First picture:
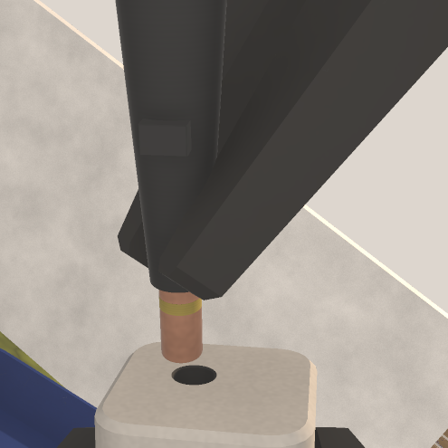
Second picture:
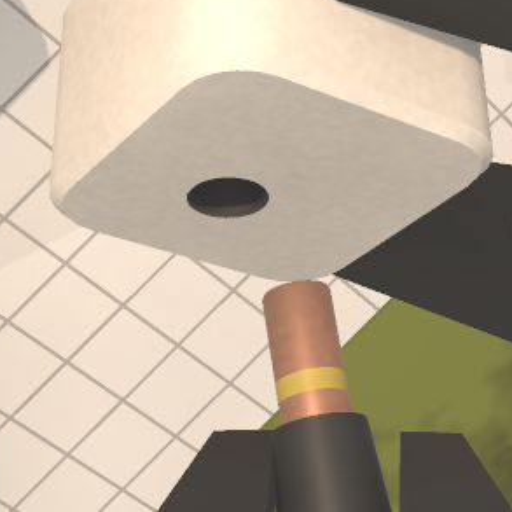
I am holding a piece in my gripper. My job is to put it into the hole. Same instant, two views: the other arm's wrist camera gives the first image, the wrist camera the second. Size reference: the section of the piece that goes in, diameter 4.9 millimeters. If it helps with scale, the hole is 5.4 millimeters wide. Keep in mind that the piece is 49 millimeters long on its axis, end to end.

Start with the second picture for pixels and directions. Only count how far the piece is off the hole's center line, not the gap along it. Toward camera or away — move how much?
3.7 mm toward the camera.

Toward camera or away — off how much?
3.7 mm away from the camera.

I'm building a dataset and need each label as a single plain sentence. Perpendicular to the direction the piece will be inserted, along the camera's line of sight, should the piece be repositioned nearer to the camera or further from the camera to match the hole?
It should be repositioned nearer to the camera.

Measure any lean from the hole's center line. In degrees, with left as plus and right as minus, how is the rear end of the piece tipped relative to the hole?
-8°

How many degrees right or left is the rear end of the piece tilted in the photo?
8° right.

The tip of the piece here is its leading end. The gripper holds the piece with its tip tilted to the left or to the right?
The tip is tilted to the left.

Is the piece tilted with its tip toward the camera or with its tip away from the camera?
It's tilted 5° with its tip toward the camera.

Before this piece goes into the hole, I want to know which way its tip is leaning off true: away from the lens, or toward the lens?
Toward the lens

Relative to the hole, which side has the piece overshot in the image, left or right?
Right

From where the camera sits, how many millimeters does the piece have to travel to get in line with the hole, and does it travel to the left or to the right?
4.7 mm, to the left
